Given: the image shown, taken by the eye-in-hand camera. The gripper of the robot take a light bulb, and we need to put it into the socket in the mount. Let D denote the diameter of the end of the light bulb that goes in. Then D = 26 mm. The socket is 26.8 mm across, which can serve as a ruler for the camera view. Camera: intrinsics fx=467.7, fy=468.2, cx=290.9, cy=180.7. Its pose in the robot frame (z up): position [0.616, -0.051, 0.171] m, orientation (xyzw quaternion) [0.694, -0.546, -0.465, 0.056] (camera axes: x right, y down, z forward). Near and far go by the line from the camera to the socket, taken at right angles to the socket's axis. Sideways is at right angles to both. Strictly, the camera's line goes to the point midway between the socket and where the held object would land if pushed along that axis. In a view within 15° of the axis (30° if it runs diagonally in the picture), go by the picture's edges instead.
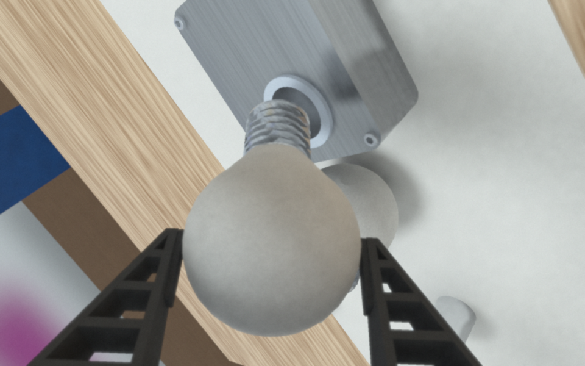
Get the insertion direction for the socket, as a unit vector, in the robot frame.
[0.00, 0.00, -1.00]
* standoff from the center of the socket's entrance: 18 mm
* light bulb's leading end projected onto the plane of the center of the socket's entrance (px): (304, 100)
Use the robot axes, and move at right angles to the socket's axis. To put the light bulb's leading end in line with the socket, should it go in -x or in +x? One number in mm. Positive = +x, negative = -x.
-9
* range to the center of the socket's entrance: 20.8 cm
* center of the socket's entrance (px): (295, 114)
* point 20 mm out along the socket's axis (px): (267, 138)
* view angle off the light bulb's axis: 40 degrees
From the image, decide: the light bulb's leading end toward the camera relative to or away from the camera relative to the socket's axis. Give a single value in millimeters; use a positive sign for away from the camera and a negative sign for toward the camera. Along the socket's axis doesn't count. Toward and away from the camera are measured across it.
-10
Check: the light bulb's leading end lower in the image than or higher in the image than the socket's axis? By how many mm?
2 mm higher
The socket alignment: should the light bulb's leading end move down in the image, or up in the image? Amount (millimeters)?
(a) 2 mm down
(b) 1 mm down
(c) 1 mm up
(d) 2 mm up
a
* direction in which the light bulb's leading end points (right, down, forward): [0.02, -0.74, 0.68]
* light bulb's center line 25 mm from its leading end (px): (276, 168)
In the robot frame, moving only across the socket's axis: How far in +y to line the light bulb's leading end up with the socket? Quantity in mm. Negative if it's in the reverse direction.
+5
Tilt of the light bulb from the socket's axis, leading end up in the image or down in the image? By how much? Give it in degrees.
28 degrees up
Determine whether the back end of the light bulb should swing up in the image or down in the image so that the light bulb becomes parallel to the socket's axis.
up
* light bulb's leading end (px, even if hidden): (278, 123)
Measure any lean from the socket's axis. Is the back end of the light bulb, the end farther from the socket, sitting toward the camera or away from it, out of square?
Toward the camera
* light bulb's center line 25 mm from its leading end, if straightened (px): (238, 158)
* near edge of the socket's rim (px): (311, 100)
